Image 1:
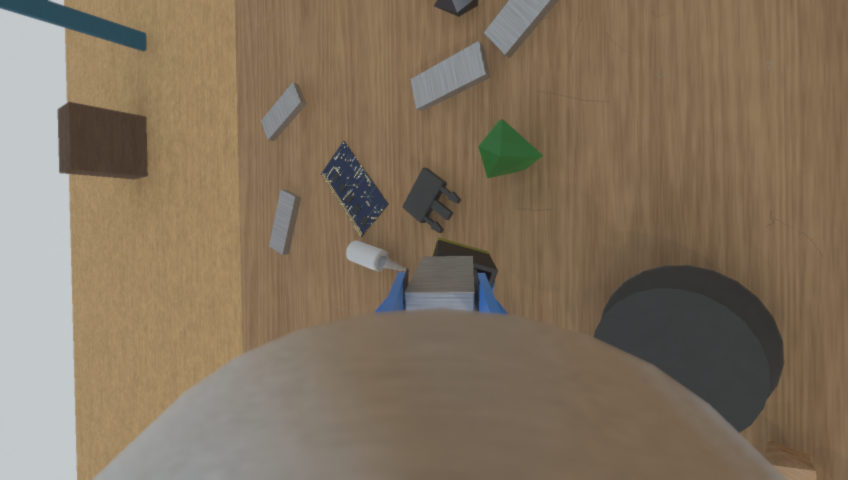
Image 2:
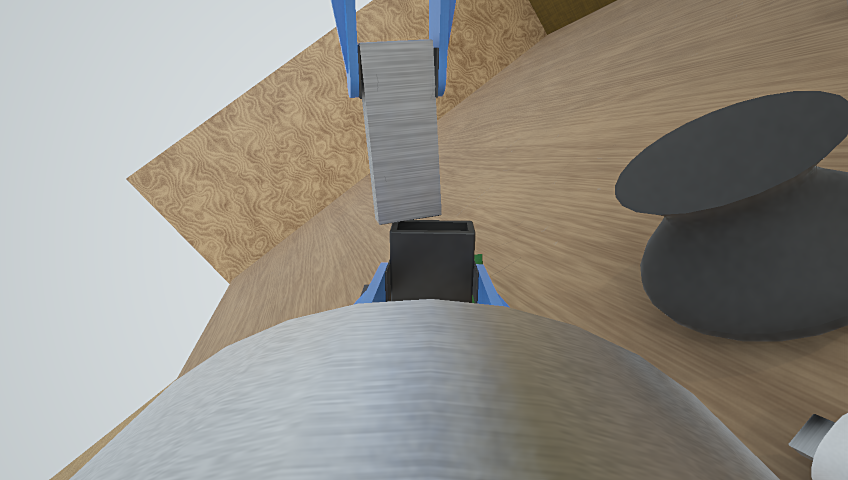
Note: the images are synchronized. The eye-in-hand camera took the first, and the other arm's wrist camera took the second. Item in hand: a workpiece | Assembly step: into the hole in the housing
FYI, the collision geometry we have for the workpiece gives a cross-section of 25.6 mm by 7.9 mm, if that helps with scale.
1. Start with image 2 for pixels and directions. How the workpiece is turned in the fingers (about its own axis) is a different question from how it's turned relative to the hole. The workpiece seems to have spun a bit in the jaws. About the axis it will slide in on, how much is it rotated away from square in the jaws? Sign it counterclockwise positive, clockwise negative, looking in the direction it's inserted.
2°

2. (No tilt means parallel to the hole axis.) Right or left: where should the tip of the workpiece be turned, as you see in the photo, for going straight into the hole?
left

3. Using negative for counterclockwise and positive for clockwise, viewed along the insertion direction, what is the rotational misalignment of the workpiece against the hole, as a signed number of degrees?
-18°

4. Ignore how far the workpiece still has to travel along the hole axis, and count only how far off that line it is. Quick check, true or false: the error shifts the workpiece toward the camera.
False

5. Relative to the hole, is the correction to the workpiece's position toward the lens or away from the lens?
Toward the lens

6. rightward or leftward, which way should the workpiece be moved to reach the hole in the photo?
rightward

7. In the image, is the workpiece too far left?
Yes

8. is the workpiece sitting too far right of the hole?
no
